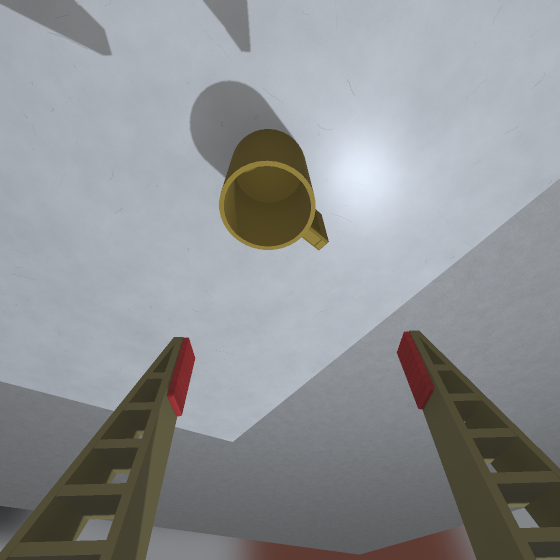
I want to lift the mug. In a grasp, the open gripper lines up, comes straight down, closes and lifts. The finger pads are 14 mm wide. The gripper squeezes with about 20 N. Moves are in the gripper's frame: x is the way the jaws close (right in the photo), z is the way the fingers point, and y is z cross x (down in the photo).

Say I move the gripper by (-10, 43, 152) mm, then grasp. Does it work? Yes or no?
No

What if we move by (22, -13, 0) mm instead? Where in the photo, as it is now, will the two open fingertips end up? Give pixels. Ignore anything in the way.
(242, 324) and (464, 318)

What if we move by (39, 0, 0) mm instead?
(287, 344) and (494, 339)

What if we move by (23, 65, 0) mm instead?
(258, 422) and (415, 417)
